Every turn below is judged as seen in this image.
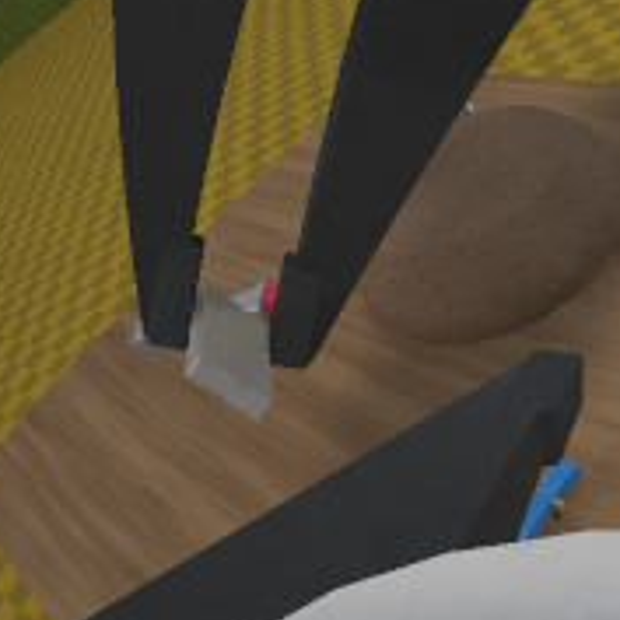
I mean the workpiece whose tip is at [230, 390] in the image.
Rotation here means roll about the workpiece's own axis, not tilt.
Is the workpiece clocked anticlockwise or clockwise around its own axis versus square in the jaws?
clockwise

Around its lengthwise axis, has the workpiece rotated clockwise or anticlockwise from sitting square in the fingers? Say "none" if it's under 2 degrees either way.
clockwise
